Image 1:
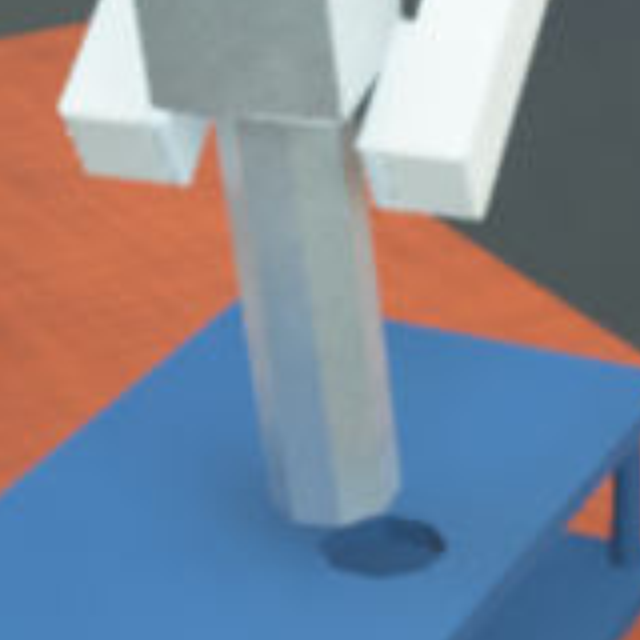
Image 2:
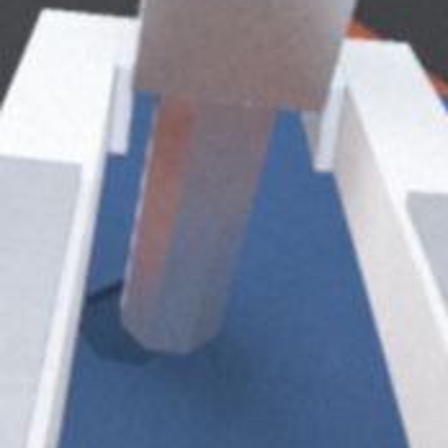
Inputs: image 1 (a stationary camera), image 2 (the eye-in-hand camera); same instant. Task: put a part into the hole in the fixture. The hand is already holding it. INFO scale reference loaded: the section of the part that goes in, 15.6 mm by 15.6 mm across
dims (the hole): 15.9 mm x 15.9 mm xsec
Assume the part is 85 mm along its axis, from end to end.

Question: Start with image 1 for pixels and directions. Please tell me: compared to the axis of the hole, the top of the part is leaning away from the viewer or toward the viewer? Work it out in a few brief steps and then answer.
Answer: Tip at (336, 491)
50 mm back along its center line: (289, 147)
If it were straight, that would be at (317, 133)
The difference has a component of 11.0 px toward the viewer
At about 3.15 px/mm, that's 11.0 / 3.15 = 3.5 mm
Its top leans asin(3.5 / 50) = 4° that way, so its tip points away from the viewer
=> Toward
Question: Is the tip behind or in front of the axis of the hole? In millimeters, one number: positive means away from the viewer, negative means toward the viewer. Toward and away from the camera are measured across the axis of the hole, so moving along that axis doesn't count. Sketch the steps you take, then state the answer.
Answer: Image 1: tip at (336, 491), hole at (383, 546)
Image 2: tip at (169, 312), hole at (128, 322)
Let g be the gap along the axis, d the offset away from image 1's camera, and s the offset to the right in image 1
s ≈ -5.7 mm
In image 1 it looks 7.4 mm out along the axis: 0.87 g + 0.5 d = 7.4
In image 2 it looks 2.3 mm out along the axis: 0.51 g - 0.81 d - 0.29 s = 2.3
Solving: g = 6.6 mm, d = 3.3 mm
=> 3.3
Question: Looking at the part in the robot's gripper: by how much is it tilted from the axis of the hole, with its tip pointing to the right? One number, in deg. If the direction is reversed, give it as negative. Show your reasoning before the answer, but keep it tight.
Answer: Tip at (336, 491)
50 mm back along its center line: (289, 147)
If it were straight, that would be at (317, 133)
The difference has a component of 28.4 px to the left
At about 8.34 px/mm, that's 28.4 / 8.34 = 3.4 mm
Its top leans asin(3.4 / 50) = 4° that way, so its tip points to the right
=> 4
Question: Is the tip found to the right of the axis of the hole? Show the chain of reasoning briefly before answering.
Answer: Tip at (336, 491), hole at (383, 546)
Gap along the axis ≈ 6.7 mm
Pushed straight in, it lands at (338, 535)
Its miss has a component of 43.9 px to the left
Scale that way ≈ 7.68 px/mm
Offset = 43.9 / 7.68 = 5.7 mm
=> No
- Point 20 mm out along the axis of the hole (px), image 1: (377, 411)
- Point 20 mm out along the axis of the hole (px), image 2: (135, 258)
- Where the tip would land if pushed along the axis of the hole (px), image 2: (166, 332)
